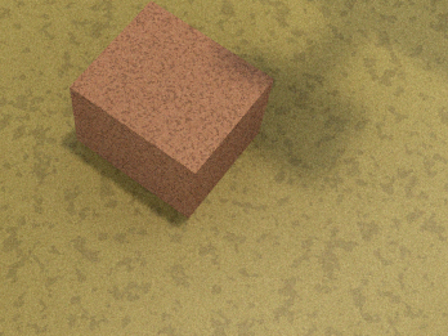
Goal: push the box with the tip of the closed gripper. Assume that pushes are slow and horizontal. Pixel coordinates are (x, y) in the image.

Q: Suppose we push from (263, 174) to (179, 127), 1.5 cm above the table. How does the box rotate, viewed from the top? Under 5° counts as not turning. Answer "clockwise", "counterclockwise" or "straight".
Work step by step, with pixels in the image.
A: In the image, it goes mostly left.
The center of mass is at (170, 110). Projected to the push's height, it's at (169, 120).
The push's line passes through the center of mass.
Pushing left, through the center of mass, slides it with almost no turn.
Answer: straight
